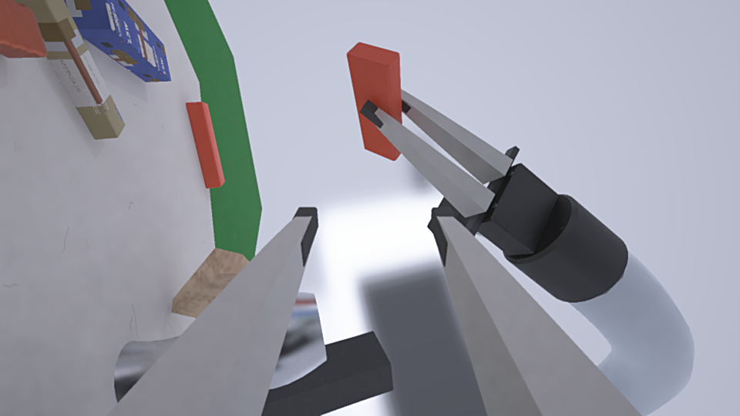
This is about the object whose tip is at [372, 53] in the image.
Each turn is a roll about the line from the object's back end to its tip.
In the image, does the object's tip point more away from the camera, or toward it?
Toward
